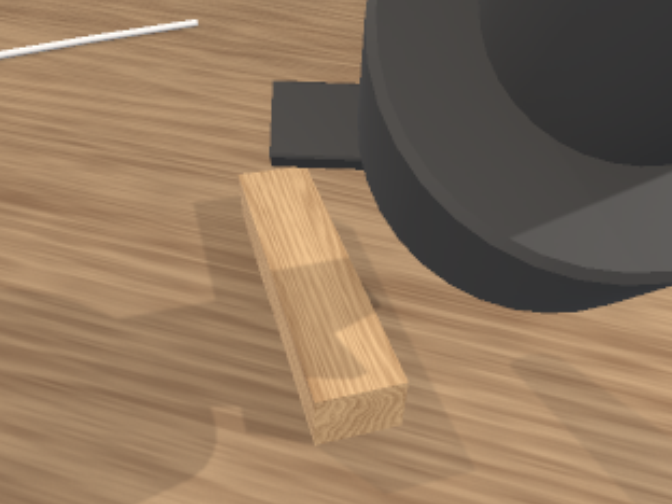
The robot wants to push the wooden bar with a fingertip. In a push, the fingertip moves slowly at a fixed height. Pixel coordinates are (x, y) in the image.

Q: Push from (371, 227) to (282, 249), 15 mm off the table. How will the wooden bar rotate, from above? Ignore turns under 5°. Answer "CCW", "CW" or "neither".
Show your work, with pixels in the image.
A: In the image, it goes mostly left.
The center of mass is at (309, 283). Projected to the push's height, it's at (309, 276).
The push's line passes above the center of mass.
Pushing left, above the center of mass, turns it counterclockwise.
Answer: CCW
